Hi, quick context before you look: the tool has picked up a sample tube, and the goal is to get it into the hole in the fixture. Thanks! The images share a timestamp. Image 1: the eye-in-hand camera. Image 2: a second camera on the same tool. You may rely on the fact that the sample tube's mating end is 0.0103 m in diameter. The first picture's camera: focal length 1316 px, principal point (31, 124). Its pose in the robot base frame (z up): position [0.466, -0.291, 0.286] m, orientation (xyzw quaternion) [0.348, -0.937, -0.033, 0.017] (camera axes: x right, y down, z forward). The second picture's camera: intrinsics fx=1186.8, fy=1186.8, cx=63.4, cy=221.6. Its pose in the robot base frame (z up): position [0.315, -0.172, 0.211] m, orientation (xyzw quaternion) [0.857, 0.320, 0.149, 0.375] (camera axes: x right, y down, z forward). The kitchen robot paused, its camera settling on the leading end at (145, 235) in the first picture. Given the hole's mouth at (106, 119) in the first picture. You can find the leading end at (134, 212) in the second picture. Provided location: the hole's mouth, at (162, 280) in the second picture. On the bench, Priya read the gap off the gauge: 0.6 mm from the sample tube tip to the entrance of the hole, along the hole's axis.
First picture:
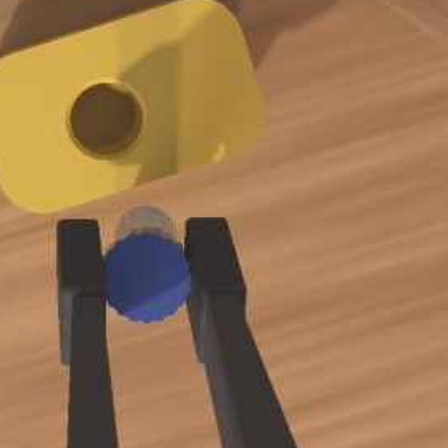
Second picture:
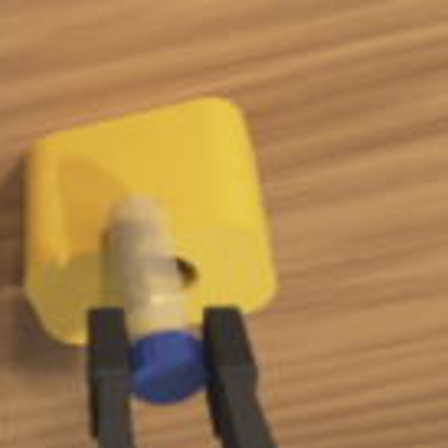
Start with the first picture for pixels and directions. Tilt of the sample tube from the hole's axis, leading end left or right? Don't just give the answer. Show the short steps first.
Leading end at (145, 235)
30 mm back along its center line: (145, 269)
If it were straight, that would be at (165, 267)
The difference has a component of 19.6 px left
At about 6.92 px/mm, that's 19.6 / 6.92 = 2.8 mm
Its rear end leans asin(2.8 / 30) = 5° that way, so its leading end points right
So: Right
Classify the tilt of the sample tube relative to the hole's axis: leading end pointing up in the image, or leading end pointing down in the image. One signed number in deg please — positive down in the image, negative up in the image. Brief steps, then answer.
Leading end at (145, 235)
30 mm back along its center line: (145, 269)
If it were straight, that would be at (165, 267)
The difference has a component of 1.3 px down in the image
At about 6.85 px/mm, that's 1.3 / 6.85 = 0.2 mm
Its rear end leans asin(0.2 / 30) = 0° that way
So: 0
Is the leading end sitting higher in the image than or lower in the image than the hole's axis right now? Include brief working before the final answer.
Leading end at (145, 235), hole at (106, 119)
Gap along the axis ≈ 0.6 mm
Pushed straight in, it lands at (145, 234)
Its miss has a component of 115.5 px down in the image
Scale that way ≈ 5.95 px/mm
Offset = 115.5 / 5.95 = 19.4 mm
So: Lower
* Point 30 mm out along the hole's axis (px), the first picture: (120, 133)
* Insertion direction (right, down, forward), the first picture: [-0.01, -0.07, 1.00]
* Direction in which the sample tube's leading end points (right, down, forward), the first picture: [0.09, -0.08, 0.99]
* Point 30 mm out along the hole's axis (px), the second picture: (175, 414)
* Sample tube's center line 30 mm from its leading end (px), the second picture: (162, 348)
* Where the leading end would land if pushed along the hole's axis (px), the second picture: (133, 210)
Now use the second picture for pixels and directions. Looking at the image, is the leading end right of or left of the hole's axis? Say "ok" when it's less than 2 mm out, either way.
Left
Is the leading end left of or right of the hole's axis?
Left
